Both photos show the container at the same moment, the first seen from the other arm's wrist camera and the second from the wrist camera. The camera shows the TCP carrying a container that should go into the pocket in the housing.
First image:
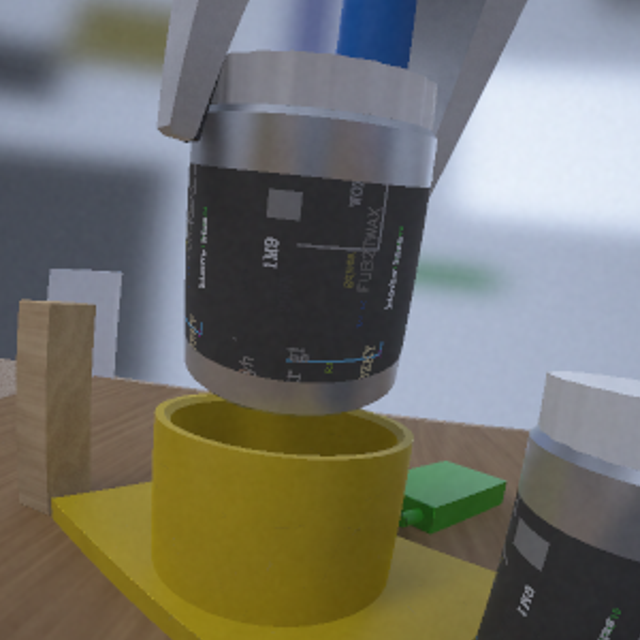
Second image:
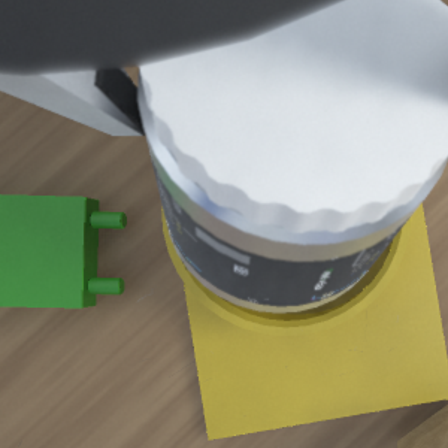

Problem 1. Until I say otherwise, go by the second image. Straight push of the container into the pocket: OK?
No. Swing the container's rear end 12° left and 15° toward the bottom of the picture, pivoting on its leading end. Then guide it straight in.

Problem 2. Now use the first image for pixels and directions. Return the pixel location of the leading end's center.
(290, 363)

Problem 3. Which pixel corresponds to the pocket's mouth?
(285, 418)

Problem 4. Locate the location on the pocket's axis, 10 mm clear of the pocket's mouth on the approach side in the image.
(288, 387)

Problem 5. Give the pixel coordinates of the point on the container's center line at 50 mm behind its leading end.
(307, 200)

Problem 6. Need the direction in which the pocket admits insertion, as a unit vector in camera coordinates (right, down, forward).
[-0.11, 0.99, 0.11]

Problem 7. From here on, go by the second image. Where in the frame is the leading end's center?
(279, 207)

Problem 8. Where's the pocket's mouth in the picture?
(287, 211)

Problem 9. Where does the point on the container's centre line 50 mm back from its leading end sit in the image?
(296, 137)

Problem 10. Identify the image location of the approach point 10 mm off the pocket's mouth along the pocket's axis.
(283, 209)

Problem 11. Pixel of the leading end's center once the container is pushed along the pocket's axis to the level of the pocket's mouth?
(287, 211)

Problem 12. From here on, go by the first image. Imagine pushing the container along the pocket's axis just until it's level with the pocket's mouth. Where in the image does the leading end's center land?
(284, 418)
